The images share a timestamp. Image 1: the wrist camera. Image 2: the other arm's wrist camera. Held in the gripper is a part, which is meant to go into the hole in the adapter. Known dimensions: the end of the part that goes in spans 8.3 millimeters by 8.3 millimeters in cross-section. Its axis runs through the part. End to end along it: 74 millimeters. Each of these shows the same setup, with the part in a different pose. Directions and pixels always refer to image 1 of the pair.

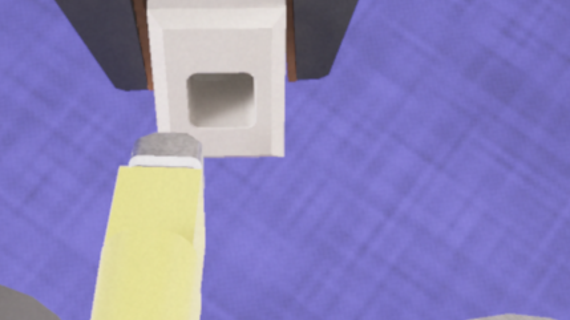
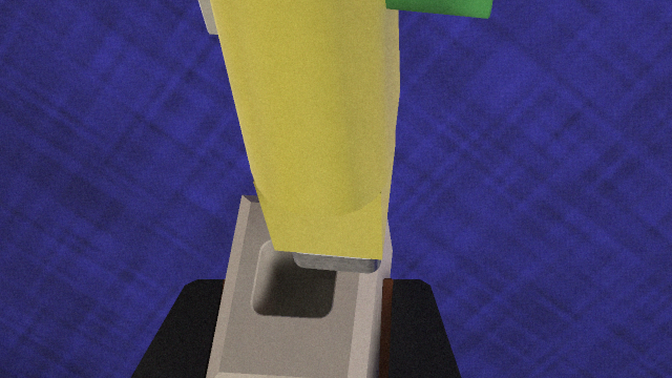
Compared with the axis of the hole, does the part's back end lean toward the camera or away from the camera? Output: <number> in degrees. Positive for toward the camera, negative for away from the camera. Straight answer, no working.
0
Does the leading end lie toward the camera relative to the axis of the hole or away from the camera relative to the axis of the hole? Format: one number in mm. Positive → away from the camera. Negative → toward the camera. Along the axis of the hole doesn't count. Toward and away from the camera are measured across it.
+1
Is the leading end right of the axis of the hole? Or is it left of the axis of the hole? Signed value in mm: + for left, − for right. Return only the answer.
+6
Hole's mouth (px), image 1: (221, 101)
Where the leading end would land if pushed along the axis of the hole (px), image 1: (173, 104)
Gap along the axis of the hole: 9 mm

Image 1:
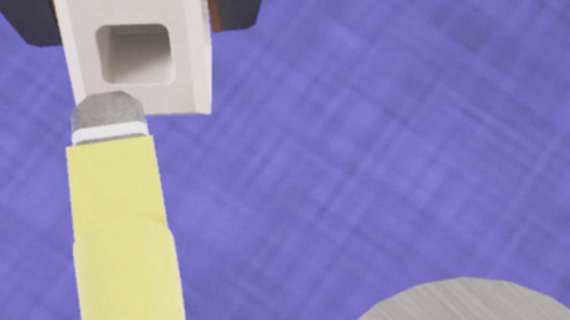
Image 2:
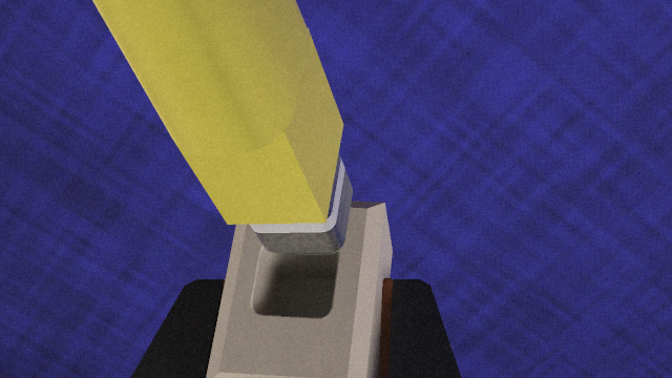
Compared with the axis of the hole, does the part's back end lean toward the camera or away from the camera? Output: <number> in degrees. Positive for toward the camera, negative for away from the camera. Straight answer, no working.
-5
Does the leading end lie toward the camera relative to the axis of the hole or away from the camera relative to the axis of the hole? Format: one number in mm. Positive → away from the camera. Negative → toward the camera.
+3
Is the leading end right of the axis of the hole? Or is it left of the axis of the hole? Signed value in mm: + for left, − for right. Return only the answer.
+3
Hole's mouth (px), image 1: (135, 55)
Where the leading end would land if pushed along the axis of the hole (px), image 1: (112, 71)
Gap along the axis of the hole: 7 mm

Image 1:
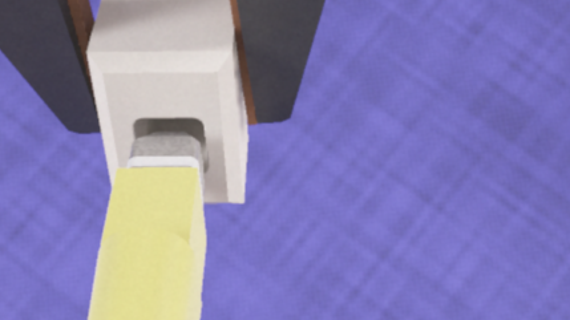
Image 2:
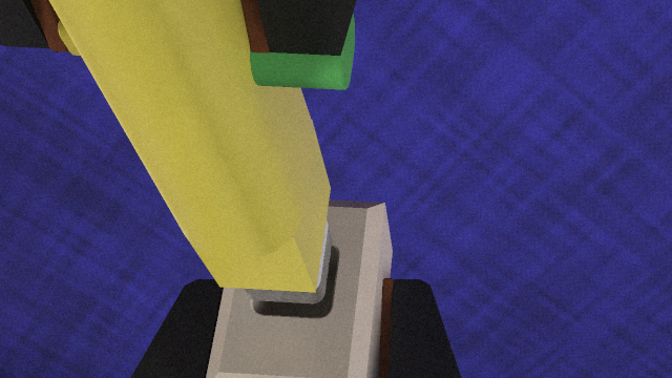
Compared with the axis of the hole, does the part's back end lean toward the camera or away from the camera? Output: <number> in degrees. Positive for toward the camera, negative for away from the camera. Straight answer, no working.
0
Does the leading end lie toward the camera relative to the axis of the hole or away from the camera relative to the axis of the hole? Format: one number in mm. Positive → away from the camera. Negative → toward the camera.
0
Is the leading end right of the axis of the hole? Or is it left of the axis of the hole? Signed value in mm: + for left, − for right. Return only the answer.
0
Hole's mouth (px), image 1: (171, 147)
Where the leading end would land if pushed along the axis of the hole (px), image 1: (171, 147)
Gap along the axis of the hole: 0 mm

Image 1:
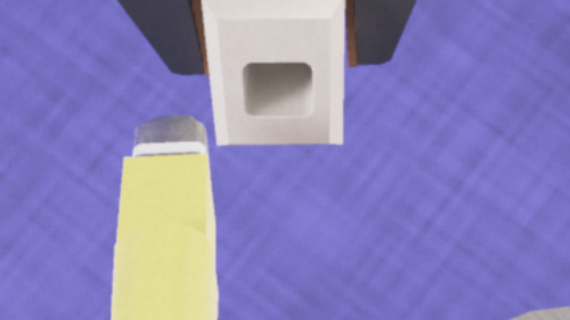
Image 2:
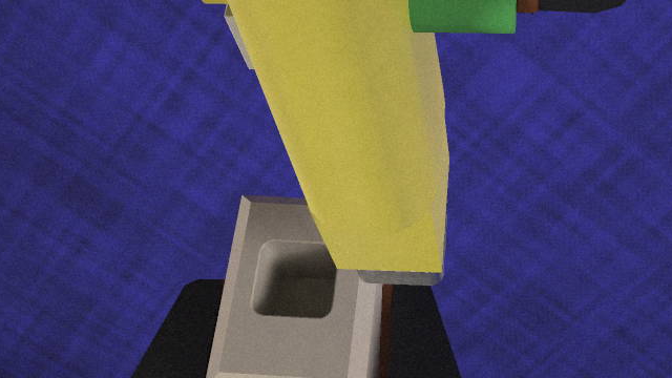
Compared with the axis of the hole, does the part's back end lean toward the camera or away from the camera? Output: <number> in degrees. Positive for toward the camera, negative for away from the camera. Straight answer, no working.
+1
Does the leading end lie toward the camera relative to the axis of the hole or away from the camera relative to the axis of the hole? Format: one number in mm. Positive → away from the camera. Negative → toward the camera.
+2
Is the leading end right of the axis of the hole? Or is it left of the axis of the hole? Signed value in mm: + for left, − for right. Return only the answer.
+13
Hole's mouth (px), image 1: (278, 90)
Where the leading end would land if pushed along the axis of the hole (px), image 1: (178, 91)
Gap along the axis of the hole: 7 mm

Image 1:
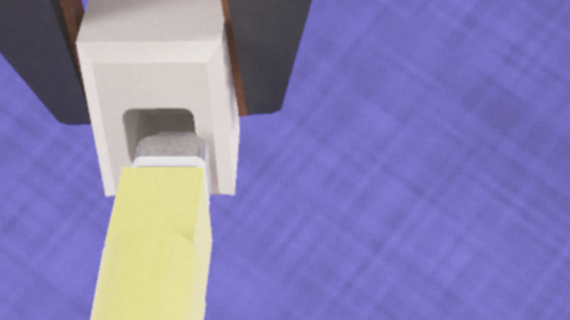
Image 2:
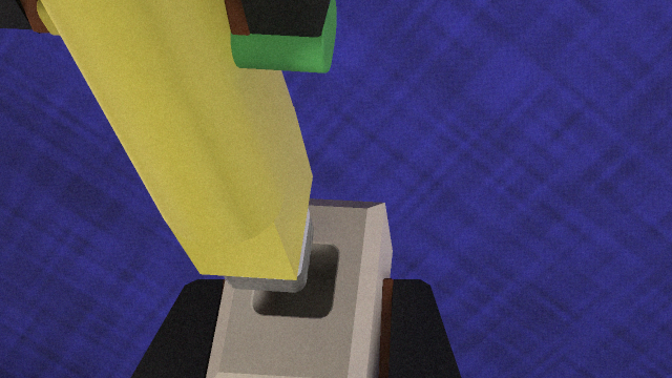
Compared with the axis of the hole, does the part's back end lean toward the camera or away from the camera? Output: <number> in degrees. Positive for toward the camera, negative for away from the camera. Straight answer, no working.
0
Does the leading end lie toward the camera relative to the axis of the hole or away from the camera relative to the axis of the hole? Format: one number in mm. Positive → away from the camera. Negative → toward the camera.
0
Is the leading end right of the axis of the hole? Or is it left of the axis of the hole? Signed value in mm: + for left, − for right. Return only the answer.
-2
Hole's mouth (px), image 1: (161, 137)
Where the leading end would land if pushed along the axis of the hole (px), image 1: (179, 143)
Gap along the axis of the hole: 1 mm

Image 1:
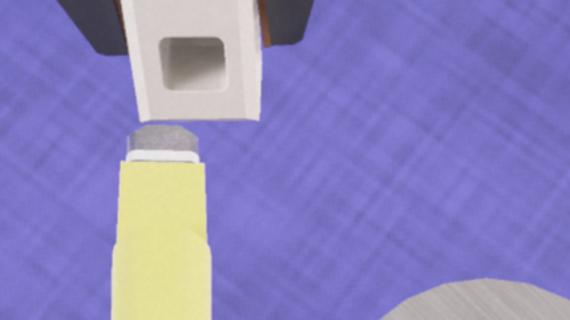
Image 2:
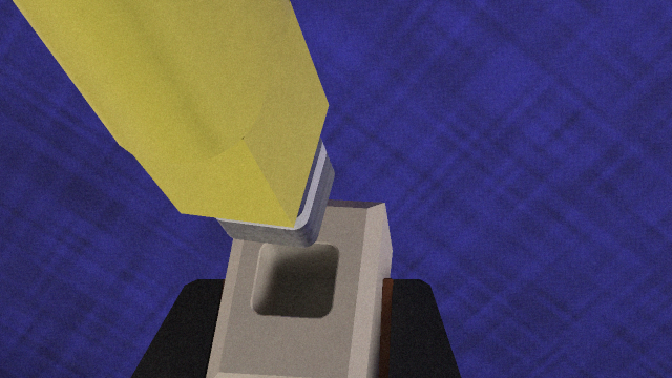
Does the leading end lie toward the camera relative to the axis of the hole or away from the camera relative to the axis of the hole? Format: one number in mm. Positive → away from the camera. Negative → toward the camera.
0
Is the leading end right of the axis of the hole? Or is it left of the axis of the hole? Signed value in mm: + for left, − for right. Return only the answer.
+3
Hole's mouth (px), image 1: (193, 65)
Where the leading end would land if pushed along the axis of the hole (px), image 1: (174, 60)
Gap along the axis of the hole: 17 mm
